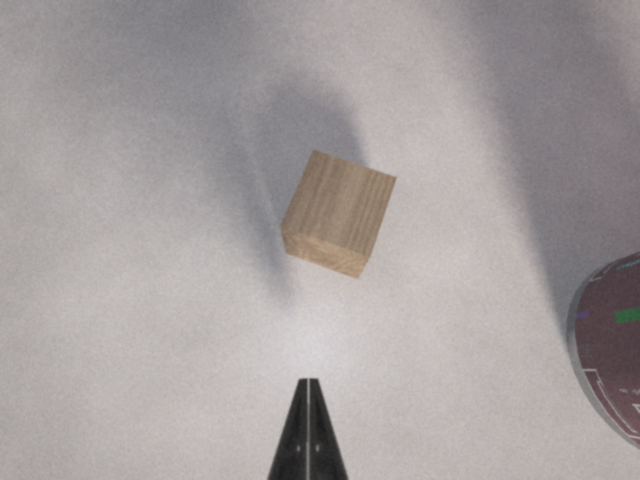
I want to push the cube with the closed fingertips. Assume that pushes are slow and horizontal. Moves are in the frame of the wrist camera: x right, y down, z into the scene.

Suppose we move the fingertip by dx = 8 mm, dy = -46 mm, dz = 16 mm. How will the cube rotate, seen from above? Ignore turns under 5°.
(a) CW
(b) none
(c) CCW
b

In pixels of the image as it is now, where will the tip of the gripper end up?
(333, 235)

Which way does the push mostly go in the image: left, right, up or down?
up

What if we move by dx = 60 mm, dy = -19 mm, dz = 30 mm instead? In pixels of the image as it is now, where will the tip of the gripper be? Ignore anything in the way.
(475, 310)

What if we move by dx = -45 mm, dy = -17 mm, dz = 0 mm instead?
(150, 337)
